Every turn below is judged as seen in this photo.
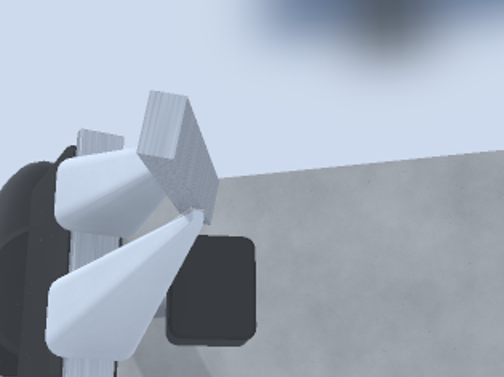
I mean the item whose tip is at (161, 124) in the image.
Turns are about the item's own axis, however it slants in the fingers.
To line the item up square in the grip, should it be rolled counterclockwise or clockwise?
counterclockwise
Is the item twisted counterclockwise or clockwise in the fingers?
clockwise
